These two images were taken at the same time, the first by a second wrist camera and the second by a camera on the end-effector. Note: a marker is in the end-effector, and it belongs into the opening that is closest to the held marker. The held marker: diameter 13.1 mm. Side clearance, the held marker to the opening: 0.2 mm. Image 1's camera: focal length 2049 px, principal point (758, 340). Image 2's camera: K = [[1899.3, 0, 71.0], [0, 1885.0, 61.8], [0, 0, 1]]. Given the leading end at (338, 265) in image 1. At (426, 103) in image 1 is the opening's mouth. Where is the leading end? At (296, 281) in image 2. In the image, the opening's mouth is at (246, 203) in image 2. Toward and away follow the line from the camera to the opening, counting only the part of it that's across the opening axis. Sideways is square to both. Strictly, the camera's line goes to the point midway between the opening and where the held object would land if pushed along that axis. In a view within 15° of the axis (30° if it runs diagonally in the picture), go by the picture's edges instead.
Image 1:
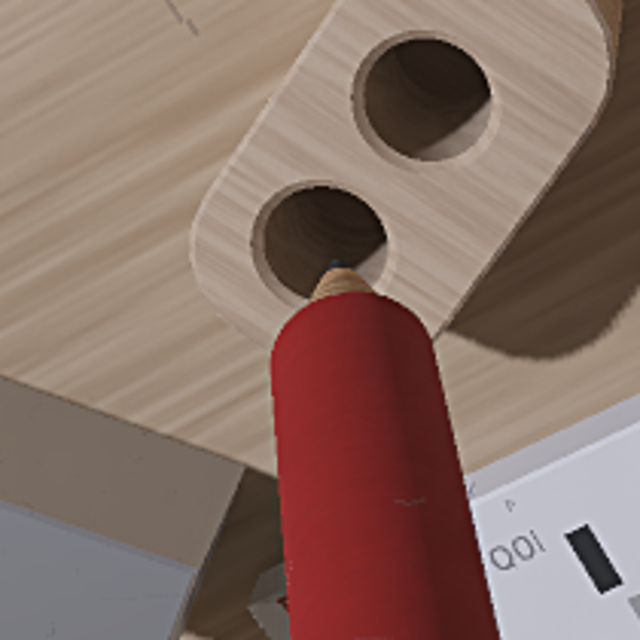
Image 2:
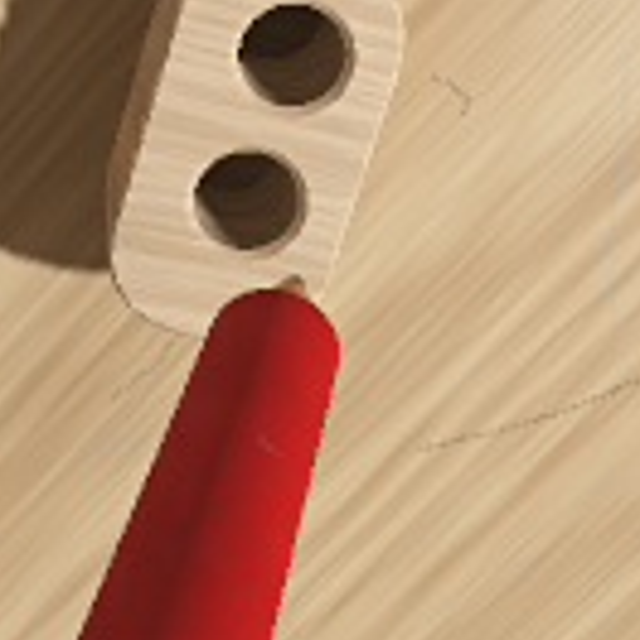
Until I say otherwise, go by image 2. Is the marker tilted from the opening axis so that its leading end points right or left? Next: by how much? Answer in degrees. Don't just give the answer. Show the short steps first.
Leading end at (296, 281)
50 mm back along its center line: (224, 495)
If it were straight, that would be at (362, 501)
The difference has a component of 130.9 px left
At about 12.16 px/mm, that's 130.9 / 12.16 = 10.8 mm
Its back end leans asin(10.8 / 50) = 12° that way, so its leading end points right
So: right, 12 degrees

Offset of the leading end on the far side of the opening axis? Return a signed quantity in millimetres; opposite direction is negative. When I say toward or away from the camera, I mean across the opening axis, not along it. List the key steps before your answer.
Image 2: leading end at (296, 281), opening at (246, 203)
Image 1: leading end at (338, 265), opening at (426, 103)
Let g be the gap along the axis, d the offset away from image 2's camera, and s the offset to the right in image 2
s ≈ 3.1 mm
In image 2 it looks 9.4 mm out along the axis: 0.33 g + 0.94 d - 0.02 s = 9.4
In image 1 it looks 16.2 mm out along the axis: 0.3 g - 0.9 d + 0.32 s = 16.2
Solving: g = 39.4 mm, d = -3.8 mm
So: -3.8

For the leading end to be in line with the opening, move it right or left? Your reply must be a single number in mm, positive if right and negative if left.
-3.1

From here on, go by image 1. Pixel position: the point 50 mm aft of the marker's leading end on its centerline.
(385, 574)

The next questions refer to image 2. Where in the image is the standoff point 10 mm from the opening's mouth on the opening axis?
(253, 229)

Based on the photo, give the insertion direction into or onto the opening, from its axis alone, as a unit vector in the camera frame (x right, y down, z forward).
[0.01, -0.25, 0.97]

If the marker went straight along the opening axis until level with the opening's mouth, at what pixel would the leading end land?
(263, 170)

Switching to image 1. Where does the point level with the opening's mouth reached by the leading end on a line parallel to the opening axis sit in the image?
(395, 135)
